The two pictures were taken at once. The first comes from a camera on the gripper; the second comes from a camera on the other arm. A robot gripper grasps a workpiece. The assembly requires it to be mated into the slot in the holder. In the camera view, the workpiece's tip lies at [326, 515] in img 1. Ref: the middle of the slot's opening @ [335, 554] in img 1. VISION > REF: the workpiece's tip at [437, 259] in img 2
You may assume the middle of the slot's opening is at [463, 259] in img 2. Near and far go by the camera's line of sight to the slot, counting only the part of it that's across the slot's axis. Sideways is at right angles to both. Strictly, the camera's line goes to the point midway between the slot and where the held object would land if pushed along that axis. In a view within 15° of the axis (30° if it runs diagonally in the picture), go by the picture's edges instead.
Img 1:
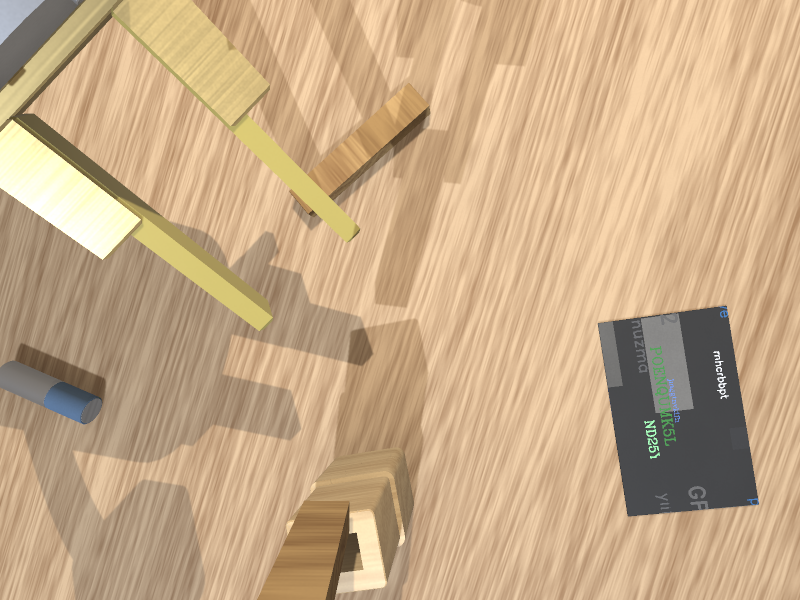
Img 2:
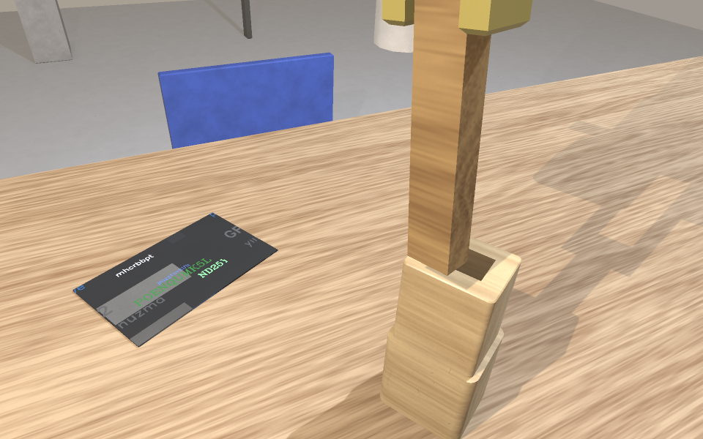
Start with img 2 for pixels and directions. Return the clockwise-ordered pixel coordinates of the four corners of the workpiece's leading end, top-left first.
[407, 256], [427, 243], [467, 262], [447, 276]
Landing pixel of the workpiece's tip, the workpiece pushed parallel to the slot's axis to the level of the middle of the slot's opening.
[432, 284]
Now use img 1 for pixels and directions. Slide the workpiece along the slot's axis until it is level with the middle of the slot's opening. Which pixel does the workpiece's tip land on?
[334, 504]
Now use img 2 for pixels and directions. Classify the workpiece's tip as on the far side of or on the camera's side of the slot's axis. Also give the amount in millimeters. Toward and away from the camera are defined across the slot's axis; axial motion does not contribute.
15 mm to the camera's side
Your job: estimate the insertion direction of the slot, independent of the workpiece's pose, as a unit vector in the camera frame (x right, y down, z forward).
[-0.04, 0.81, 0.59]
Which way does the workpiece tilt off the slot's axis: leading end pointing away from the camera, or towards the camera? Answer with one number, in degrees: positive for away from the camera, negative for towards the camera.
-4
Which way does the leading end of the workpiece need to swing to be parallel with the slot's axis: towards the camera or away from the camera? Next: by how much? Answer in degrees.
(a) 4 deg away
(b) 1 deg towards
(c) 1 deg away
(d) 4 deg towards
a
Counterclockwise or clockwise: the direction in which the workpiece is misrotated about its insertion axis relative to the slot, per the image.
clockwise
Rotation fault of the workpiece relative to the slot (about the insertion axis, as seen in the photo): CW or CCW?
CW
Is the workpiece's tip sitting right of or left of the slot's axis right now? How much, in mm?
8 mm left
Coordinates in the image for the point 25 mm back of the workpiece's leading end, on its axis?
[442, 181]
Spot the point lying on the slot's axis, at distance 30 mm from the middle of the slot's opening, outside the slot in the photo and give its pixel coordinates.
[482, 179]
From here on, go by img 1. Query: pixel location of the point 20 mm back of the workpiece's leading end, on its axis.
[316, 545]
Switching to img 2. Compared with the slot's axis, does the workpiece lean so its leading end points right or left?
right
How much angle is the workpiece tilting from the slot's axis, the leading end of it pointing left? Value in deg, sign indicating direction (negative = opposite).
-6
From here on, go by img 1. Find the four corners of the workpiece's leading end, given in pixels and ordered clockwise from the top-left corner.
[304, 500], [349, 500], [349, 531], [303, 530]
